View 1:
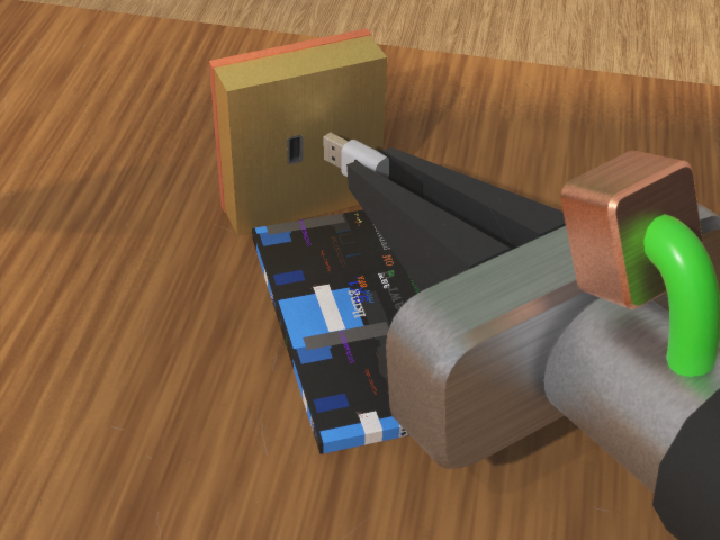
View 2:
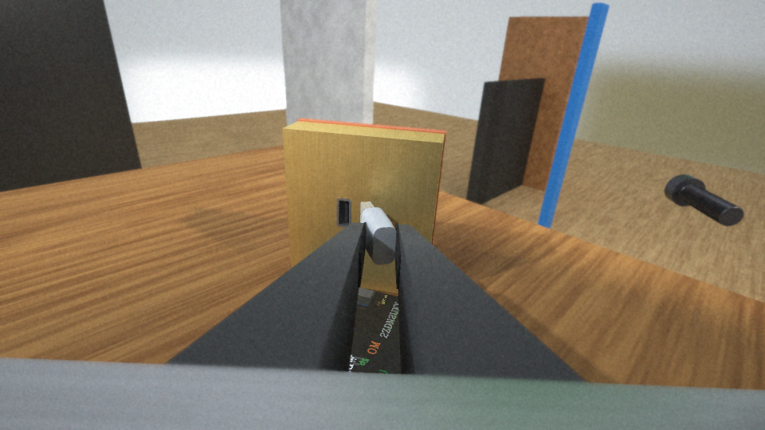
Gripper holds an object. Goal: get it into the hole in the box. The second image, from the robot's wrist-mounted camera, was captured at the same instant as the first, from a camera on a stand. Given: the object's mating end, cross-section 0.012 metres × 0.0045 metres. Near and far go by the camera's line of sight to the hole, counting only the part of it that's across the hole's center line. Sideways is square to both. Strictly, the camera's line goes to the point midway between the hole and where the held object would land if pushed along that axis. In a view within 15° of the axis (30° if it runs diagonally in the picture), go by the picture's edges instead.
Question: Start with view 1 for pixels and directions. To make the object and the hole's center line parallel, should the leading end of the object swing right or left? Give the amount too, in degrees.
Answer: 25 degrees right

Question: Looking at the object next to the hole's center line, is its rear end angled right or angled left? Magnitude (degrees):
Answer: 25 degrees right
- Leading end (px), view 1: (326, 145)
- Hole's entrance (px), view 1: (295, 149)
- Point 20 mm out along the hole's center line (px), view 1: (311, 177)
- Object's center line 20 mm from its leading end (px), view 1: (362, 164)
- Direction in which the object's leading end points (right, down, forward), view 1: [-0.75, -0.44, 0.49]
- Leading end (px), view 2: (365, 214)
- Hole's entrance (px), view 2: (343, 213)
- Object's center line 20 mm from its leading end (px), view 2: (376, 233)
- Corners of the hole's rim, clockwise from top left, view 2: (338, 200), (349, 201), (348, 225), (338, 224)
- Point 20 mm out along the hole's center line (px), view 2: (330, 232)
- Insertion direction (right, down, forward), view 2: [0.19, -0.40, 0.89]
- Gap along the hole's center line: 7.3 mm
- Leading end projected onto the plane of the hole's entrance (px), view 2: (368, 207)
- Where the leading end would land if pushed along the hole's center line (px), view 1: (320, 135)
